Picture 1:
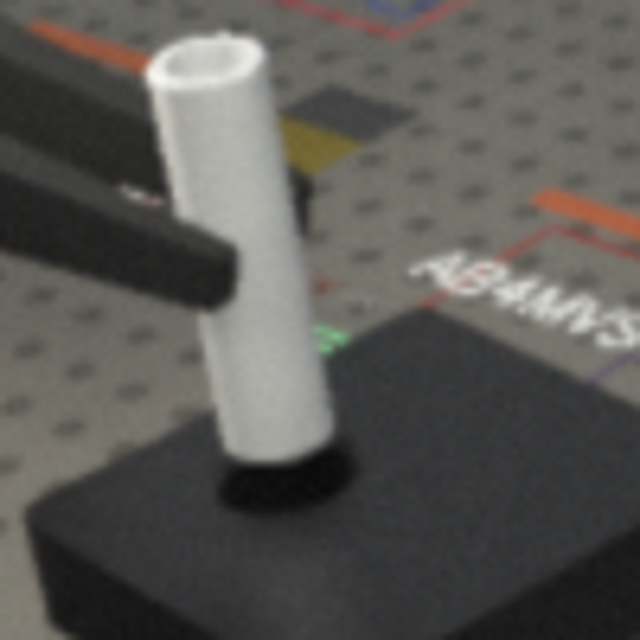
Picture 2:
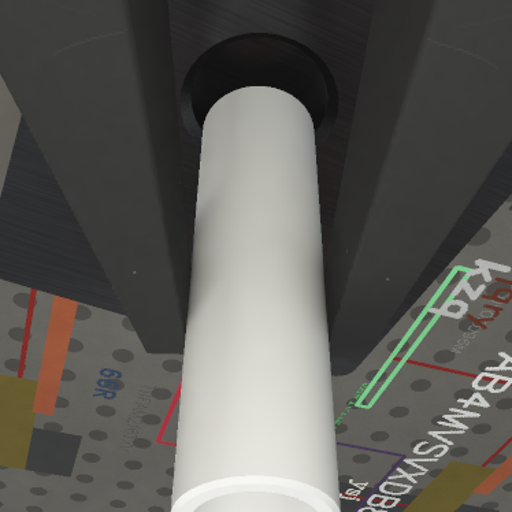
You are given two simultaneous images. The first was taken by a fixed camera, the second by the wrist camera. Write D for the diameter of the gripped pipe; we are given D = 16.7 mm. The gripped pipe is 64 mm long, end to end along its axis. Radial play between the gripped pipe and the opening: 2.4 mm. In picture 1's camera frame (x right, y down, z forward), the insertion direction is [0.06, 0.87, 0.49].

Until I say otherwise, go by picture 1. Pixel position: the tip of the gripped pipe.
(279, 432)
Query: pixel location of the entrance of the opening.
(286, 471)
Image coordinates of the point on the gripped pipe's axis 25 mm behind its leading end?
(251, 290)
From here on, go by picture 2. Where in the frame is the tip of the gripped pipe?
(258, 135)
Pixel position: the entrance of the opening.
(259, 107)
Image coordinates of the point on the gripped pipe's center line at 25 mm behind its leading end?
(257, 251)
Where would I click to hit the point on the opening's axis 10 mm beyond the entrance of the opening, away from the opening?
(258, 146)
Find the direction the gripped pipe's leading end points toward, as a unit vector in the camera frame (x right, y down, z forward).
[0.01, -0.76, 0.64]
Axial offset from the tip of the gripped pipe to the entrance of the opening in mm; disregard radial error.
7 mm
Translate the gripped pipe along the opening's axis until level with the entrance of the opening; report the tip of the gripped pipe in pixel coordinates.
(258, 107)
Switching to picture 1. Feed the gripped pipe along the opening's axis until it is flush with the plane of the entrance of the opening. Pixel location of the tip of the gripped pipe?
(286, 471)
